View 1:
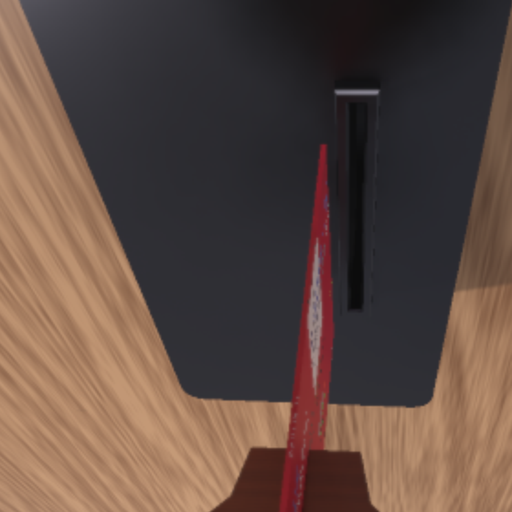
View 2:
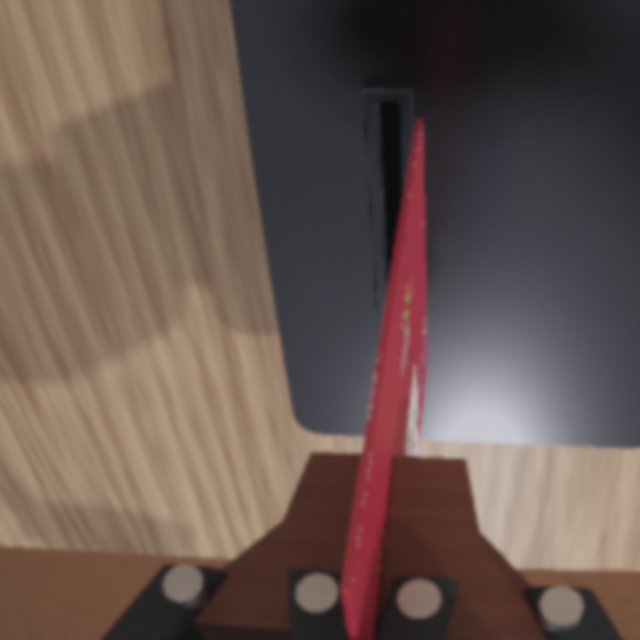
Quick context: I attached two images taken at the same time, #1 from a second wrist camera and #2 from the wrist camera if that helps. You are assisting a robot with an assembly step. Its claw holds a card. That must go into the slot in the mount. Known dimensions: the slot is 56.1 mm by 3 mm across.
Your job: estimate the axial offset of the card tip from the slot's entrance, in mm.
6.7 mm
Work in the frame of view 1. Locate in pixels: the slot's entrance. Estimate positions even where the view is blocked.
(355, 226)
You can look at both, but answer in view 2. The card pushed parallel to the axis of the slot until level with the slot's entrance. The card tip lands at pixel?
(425, 233)
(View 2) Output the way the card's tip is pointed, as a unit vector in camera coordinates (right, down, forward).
[0.08, -0.76, 0.65]
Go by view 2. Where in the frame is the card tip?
(422, 255)
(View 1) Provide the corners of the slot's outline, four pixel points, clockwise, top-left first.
(348, 105), (364, 105), (361, 310), (349, 310)
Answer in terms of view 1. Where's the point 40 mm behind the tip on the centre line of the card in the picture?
(314, 405)
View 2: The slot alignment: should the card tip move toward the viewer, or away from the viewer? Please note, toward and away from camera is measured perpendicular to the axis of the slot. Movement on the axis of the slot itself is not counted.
Away
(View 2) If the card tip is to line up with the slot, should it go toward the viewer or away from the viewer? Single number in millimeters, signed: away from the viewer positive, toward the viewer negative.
2.9
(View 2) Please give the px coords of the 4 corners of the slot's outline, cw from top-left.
(378, 104), (396, 104), (406, 356), (391, 355)
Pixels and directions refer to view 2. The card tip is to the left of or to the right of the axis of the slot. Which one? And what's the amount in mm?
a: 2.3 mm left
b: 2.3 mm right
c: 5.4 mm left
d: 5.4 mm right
d
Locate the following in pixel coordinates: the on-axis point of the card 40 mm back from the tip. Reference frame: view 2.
(402, 421)
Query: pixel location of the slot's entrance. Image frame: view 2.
(393, 242)
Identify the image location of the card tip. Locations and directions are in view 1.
(328, 254)
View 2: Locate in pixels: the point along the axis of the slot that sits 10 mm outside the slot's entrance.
(388, 275)
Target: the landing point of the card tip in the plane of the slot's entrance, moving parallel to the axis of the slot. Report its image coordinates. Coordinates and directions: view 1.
(330, 232)
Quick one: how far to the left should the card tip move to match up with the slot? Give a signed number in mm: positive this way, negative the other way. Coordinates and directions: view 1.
-5.6
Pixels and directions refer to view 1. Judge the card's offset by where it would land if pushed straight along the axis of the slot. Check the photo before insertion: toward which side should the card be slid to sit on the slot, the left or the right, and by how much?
The right, 5.6 mm
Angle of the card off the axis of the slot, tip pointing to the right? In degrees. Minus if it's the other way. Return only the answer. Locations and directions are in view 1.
0
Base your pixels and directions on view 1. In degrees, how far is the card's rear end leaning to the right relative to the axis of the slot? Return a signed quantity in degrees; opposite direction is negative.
0
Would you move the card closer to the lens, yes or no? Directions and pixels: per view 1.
Yes
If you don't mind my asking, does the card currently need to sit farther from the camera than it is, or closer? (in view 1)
closer
